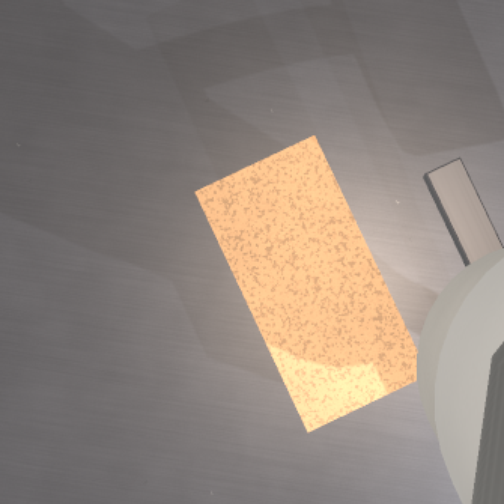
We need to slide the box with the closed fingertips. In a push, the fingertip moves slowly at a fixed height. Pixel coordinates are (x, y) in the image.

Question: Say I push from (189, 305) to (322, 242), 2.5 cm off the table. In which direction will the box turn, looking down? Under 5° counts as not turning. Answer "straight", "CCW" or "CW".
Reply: CW
